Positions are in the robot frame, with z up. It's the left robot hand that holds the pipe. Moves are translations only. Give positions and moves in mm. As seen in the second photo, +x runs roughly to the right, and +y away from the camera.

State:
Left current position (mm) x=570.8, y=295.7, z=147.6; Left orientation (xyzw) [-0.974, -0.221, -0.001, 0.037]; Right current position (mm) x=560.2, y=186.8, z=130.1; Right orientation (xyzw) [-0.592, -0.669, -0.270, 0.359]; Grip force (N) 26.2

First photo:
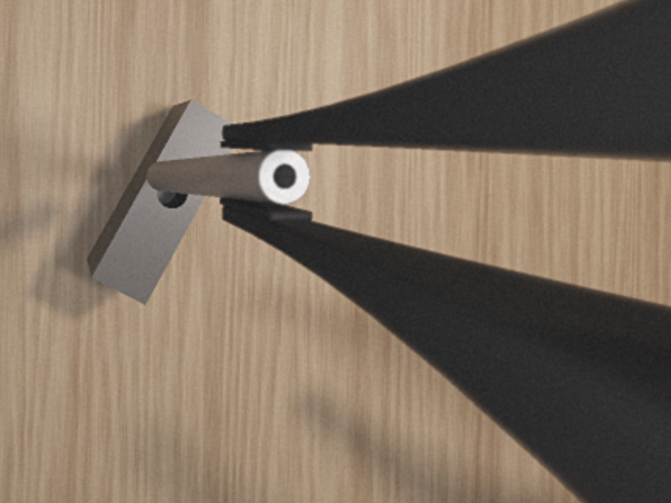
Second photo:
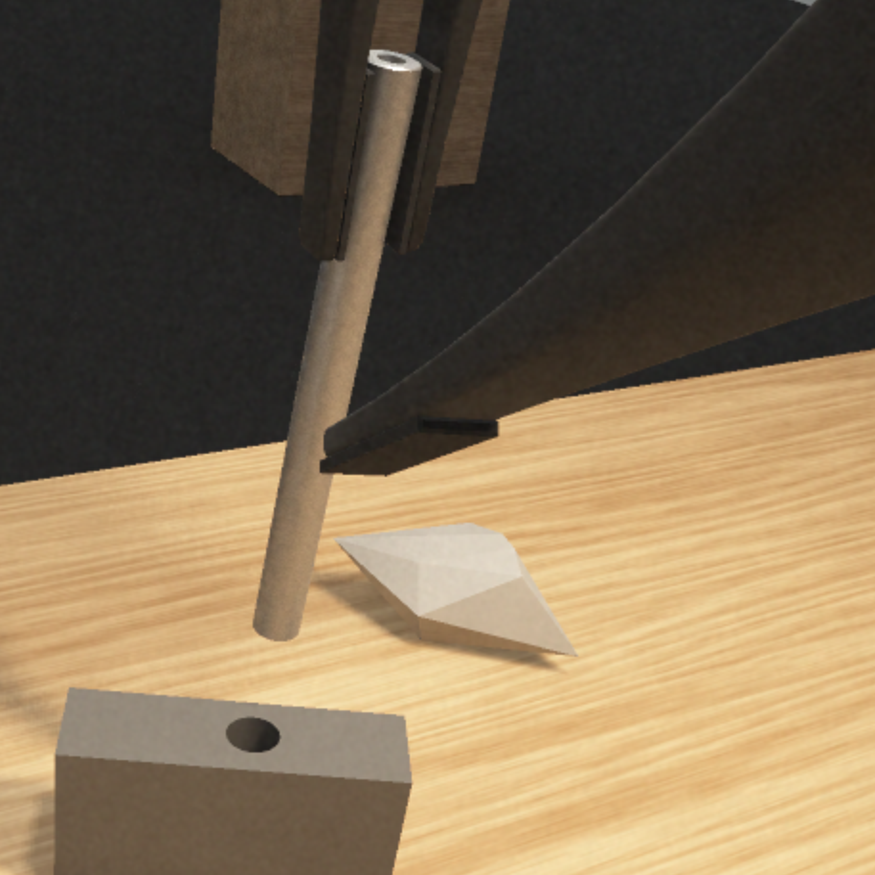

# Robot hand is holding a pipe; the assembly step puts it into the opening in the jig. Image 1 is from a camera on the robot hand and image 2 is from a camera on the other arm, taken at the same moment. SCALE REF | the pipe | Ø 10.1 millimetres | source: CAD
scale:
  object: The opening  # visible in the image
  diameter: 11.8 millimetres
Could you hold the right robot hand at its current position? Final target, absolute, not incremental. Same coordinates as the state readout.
x=560.2, y=186.8, z=130.1
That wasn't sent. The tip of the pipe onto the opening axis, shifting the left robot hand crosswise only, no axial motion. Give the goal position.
x=567.5, y=285.9, z=147.6
